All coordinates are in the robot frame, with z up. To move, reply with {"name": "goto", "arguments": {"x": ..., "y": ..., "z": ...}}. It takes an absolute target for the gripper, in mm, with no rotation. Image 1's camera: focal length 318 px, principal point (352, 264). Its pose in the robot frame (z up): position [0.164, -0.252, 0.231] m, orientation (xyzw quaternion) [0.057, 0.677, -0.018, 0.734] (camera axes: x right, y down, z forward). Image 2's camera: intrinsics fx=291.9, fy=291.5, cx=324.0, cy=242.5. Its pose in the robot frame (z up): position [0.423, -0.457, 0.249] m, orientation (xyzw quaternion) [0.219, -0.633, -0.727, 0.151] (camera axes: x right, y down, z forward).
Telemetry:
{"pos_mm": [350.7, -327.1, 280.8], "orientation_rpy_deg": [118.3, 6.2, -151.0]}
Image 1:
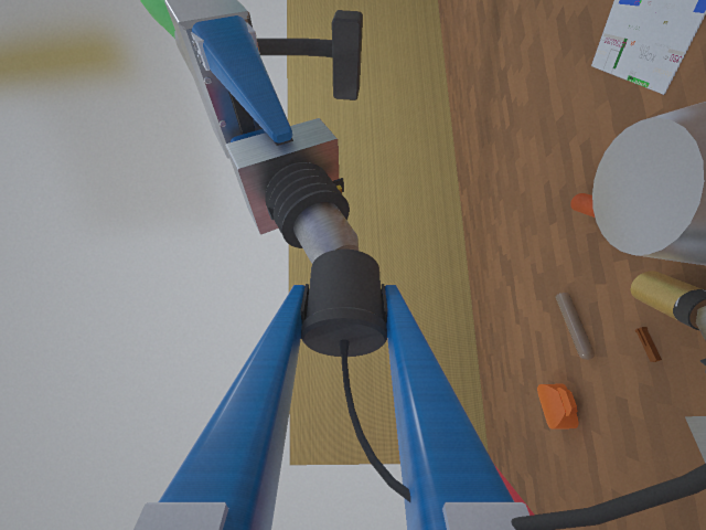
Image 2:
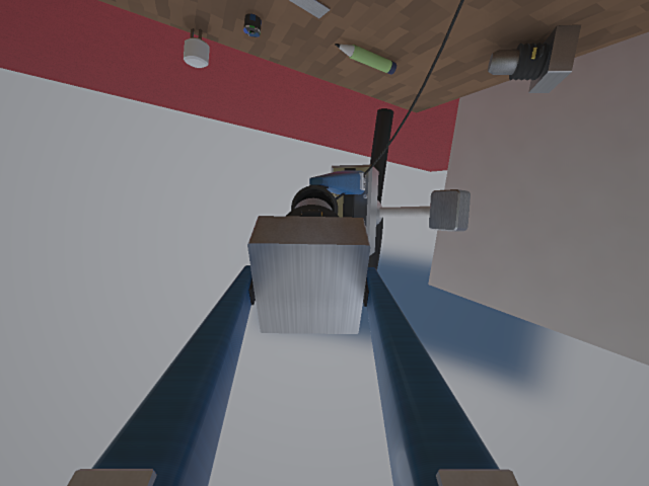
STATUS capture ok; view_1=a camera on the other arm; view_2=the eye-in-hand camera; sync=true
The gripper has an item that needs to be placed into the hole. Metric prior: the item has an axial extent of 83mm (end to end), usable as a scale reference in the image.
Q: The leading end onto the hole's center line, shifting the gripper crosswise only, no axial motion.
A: {"name": "goto", "arguments": {"x": 351.0, "y": -326.9, "z": 278.5}}

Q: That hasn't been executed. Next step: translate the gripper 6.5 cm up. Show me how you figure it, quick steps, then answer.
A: Now at [350.7, -327.1, 280.8]
Move by [0.0, 0.0, 65.0]
x: 350.7 + 0.0 = 350.7
y: -327.1 + 0.0 = -327.1
z: 280.8 + 65.0 = 345.8
=> {"name": "goto", "arguments": {"x": 350.7, "y": -327.1, "z": 345.8}}

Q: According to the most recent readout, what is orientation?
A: [118.3, 6.2, -151.0]
